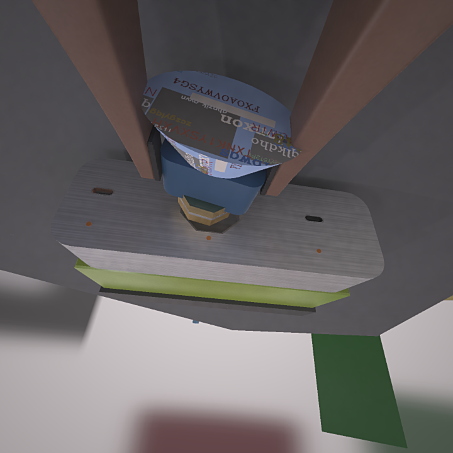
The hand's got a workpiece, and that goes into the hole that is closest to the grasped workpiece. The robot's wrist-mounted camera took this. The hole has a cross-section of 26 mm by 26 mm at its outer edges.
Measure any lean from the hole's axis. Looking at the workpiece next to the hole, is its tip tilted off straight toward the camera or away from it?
Its tip is tilted off away from the camera.
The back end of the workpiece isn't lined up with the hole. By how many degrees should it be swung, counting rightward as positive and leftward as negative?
-4°
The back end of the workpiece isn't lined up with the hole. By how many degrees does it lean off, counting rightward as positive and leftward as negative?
+4°
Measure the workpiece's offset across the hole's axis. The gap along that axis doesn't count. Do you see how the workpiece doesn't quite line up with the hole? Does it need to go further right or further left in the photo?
It needs to go further right.
